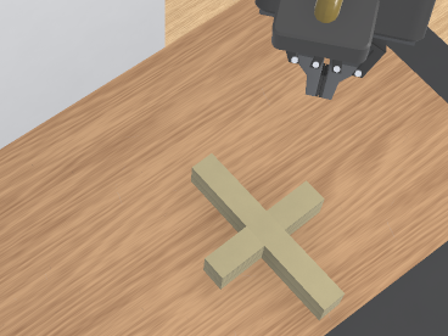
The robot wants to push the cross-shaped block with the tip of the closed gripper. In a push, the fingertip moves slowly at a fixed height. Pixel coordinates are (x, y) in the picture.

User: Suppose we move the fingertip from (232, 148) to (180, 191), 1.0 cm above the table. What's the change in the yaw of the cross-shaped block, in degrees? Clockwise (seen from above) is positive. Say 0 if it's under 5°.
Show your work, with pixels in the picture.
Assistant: In the picture, it goes mostly left.
The center of mass is at (263, 234).
The push's line passes above the center of mass.
Pushing left, above the center of mass, turns it counterclockwise.
Answer: -28
